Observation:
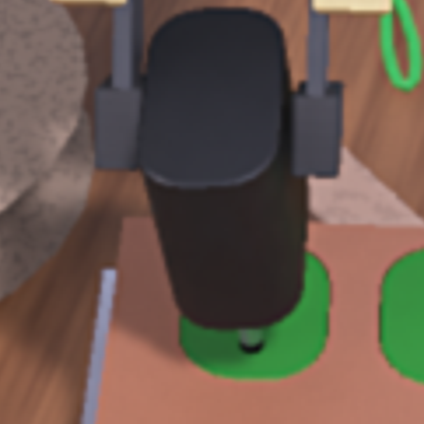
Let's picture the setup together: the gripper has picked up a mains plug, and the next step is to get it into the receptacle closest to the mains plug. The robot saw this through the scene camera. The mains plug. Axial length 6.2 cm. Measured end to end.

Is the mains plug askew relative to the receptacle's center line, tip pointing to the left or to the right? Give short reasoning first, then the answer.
Tip at [254, 298]
50 mm back along its center line: [220, 137]
If it were straight, that would be at [250, 116]
The difference has a component of 29.7 px to the left
At about 5.54 px/mm, that's 29.7 / 5.54 = 5.4 mm
Its rear end leans asin(5.4 / 50) = 6° that way, so its tip points to the right
Answer: Right

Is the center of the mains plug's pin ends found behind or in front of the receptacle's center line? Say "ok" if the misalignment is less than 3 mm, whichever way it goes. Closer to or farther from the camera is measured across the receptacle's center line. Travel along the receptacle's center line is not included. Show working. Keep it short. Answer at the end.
Tip at [254, 298], receptacle at [255, 307]
Gap along the axis ≈ 3.1 mm
Pushed straight in, it lands at [255, 308]
Its miss has a component of 0.7 px toward the viewer
Scale that way ≈ 3.82 px/mm
Offset = 0.7 / 3.82 = 0.2 mm
Answer: ok

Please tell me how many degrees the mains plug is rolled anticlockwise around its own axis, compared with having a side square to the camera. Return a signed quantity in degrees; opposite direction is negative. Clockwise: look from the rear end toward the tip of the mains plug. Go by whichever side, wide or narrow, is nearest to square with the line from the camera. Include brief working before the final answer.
Across its tip, its midline runs from [244, 298] to [265, 297]
Square to the camera, that would run from [244, 300] to [265, 295]
So it's rolled about 13° clockwise
Answer: -13

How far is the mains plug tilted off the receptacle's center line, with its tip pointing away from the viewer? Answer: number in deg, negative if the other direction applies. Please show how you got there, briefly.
Tip at [254, 298]
50 mm back along its center line: [220, 137]
If it were straight, that would be at [250, 116]
The difference has a component of 17.6 px toward the viewer
At about 3.9 px/mm, that's 17.6 / 3.9 = 4.5 mm
Its rear end leans asin(4.5 / 50) = 5° that way, so its tip points away from the viewer
Answer: 5

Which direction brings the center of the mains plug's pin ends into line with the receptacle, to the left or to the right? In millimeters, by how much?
0.0 mm

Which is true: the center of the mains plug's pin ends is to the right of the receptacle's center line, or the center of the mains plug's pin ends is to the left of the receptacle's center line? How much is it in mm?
0.0 mm
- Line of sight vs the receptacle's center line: 41 deg
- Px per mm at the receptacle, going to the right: 5.1
